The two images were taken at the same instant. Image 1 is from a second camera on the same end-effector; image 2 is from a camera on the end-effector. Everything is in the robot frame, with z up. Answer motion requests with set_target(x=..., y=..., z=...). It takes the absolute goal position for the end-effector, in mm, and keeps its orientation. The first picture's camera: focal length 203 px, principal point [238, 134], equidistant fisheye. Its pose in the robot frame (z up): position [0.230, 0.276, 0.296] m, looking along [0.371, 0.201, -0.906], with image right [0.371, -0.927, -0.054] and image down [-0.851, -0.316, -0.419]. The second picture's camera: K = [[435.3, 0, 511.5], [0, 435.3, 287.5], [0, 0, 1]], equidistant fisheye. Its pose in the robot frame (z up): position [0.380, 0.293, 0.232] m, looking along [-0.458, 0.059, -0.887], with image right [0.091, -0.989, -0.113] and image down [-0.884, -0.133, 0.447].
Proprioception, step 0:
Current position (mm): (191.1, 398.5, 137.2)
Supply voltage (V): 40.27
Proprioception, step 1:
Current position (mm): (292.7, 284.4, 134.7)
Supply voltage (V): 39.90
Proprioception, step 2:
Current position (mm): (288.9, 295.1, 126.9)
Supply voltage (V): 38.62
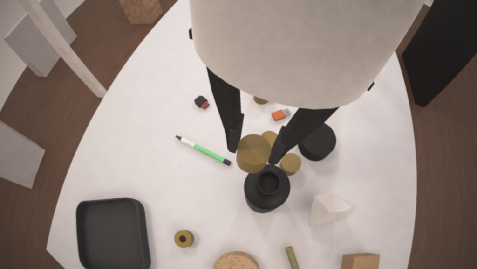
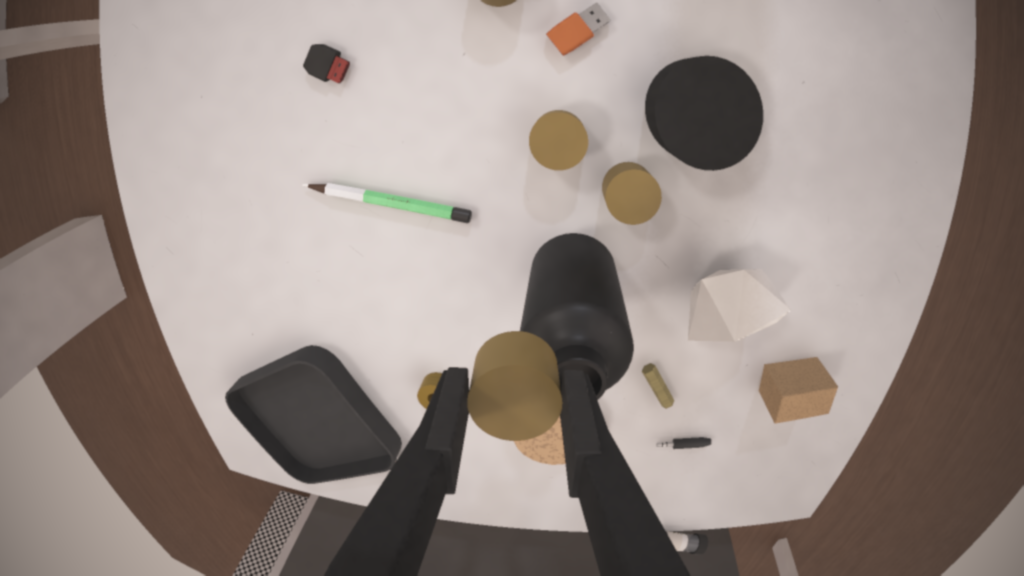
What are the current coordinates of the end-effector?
(288.9, 295.1, 126.9)
